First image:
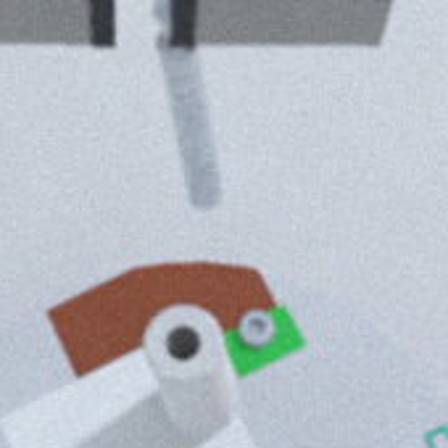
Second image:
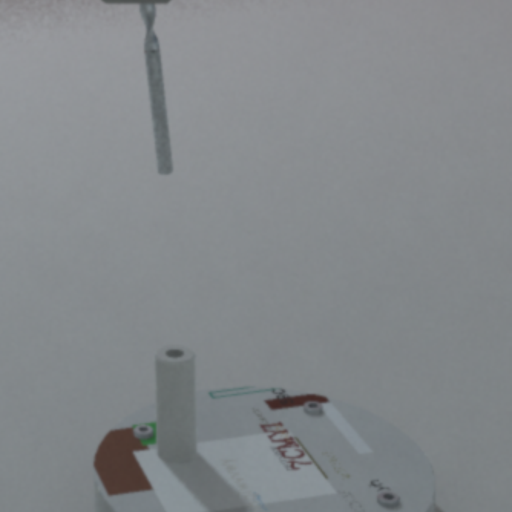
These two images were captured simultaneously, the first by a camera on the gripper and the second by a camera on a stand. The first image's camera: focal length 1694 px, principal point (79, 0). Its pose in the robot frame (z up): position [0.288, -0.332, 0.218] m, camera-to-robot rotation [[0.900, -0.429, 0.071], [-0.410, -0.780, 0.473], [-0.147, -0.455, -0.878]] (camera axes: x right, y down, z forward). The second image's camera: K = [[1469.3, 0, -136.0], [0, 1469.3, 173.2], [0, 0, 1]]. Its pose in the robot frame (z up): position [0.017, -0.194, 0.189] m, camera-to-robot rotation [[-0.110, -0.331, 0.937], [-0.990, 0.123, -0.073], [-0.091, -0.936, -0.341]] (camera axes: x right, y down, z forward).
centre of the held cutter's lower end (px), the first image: (205, 195)
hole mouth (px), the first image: (182, 343)
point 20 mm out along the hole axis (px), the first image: (163, 286)
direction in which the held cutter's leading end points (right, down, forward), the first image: [0.14, 0.53, 0.84]
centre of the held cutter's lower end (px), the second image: (165, 172)
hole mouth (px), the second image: (174, 353)
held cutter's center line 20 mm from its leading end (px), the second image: (155, 82)
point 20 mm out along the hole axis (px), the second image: (172, 269)
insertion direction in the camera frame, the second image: [0.09, 0.94, 0.34]
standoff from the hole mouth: 39.7 mm
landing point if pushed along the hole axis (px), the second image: (169, 340)
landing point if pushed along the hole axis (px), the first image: (235, 324)
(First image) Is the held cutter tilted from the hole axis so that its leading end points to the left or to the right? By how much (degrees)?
1.3 deg left
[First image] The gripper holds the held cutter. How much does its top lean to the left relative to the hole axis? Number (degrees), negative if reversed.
-1.3
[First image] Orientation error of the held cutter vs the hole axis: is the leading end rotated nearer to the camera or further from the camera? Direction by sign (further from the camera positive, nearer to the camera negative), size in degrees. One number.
-4.6
